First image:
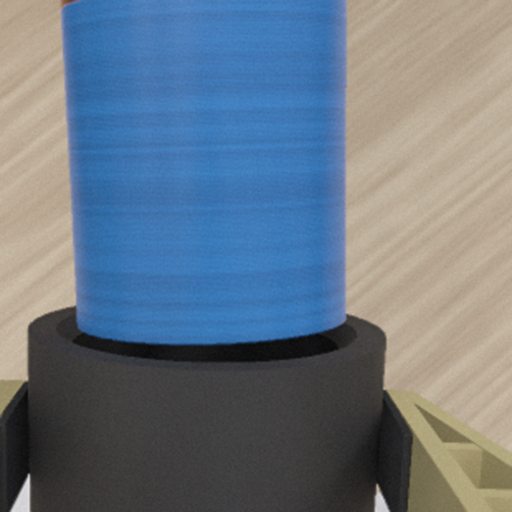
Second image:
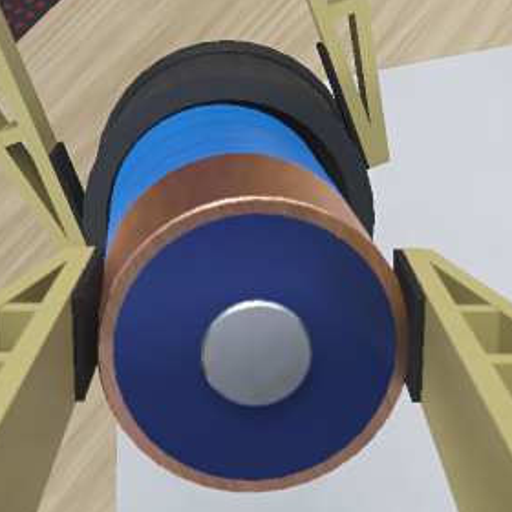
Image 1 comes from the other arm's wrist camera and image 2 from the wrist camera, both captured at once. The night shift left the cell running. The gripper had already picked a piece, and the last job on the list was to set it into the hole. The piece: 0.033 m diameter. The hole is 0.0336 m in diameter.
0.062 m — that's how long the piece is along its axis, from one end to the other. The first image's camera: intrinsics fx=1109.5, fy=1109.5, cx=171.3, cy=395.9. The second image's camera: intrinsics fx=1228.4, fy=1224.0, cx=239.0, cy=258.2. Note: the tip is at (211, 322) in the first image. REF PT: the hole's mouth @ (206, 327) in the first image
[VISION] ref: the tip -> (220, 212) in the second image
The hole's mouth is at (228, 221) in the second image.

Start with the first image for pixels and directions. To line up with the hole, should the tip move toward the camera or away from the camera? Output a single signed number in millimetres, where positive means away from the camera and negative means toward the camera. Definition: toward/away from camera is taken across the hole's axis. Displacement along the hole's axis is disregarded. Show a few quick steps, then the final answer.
The first image: tip at (211, 322), hole at (206, 327)
The second image: tip at (220, 212), hole at (228, 221)
Let g be the gap along the axis, d the offset away from the first image's camera, and s the offset to the right in the first image
s ≈ 0.6 mm
In the first image it looks 0.7 mm out along the axis: 0.98 g + 0.2 d = 0.7
In the second image it looks -1.5 mm out along the axis: 0.23 g + 0.92 d + 0.32 s = -1.5
Solving: g = 1.1 mm, d = -2.1 mm
Answer: 2.1

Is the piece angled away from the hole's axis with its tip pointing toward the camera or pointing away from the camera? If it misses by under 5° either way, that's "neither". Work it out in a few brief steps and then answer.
If it were straight, the piece would be seen about 79° from end-on
It's seen about 81° from end-on
Its rear end leans 81 - 79 = 2° away from the camera, so its tip points toward the camera
Answer: neither

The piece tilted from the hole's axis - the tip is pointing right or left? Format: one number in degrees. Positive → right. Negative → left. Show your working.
Tip at (211, 322)
30 mm back along its center line: (204, 70)
If it were straight, that would be at (217, 69)
The difference has a component of 13.3 px left
At about 8.55 px/mm, that's 13.3 / 8.55 = 1.6 mm
Its rear end leans asin(1.6 / 30) = 3° that way, so its tip points right
Answer: 3

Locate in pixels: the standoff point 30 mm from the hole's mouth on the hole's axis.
(212, 79)

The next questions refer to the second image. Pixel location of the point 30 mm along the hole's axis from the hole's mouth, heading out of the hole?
(230, 274)

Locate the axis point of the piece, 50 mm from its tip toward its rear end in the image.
(247, 317)

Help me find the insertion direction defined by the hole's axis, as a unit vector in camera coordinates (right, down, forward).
[-0.01, -0.26, 0.97]

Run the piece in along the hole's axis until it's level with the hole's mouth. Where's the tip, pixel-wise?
(220, 210)

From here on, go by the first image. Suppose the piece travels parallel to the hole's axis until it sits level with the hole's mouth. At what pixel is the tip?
(210, 331)

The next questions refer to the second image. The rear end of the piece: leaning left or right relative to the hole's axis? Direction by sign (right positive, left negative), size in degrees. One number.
4
